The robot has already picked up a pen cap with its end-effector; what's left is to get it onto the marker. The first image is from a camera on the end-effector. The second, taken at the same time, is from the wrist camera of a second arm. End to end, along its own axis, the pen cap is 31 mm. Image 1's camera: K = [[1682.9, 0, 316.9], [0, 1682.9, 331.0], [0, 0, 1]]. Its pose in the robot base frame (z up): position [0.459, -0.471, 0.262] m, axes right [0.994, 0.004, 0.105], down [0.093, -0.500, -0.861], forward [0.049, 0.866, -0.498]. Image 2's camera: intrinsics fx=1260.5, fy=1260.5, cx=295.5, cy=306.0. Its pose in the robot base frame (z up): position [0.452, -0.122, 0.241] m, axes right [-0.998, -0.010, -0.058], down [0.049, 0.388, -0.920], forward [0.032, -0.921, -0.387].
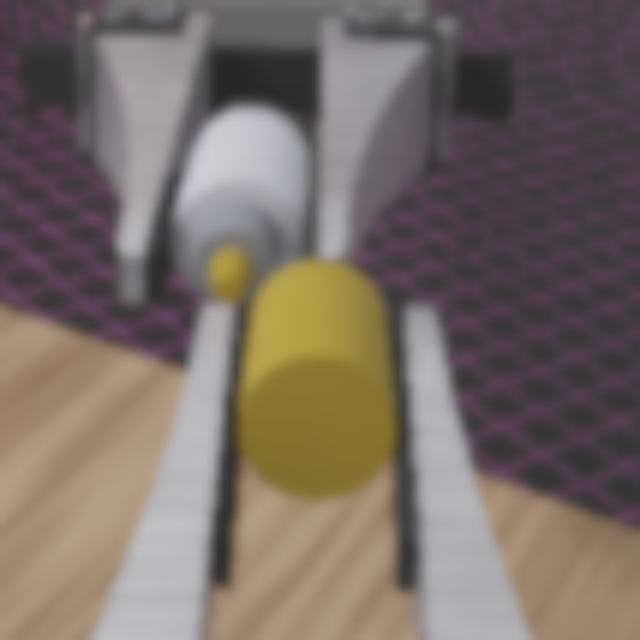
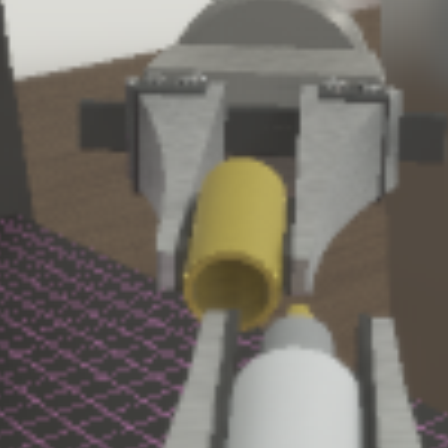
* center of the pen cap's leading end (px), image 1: [318, 323]
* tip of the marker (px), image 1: [228, 292]
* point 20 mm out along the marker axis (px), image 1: [218, 350]
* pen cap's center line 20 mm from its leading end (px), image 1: [317, 387]
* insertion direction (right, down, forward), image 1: [0.01, -0.33, 0.94]
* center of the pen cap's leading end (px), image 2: [231, 292]
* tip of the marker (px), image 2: [298, 313]
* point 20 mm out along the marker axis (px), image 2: [301, 245]
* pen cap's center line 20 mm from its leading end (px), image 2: [238, 228]
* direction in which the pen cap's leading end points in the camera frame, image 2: [-0.02, 0.55, -0.83]
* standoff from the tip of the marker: 7.0 mm
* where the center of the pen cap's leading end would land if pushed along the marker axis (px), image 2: [228, 317]
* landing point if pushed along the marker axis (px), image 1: [319, 303]
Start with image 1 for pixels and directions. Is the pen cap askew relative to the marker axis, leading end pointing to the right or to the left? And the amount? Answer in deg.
0°
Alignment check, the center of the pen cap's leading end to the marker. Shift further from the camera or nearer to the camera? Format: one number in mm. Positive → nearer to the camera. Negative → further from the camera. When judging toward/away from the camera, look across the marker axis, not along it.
0.4
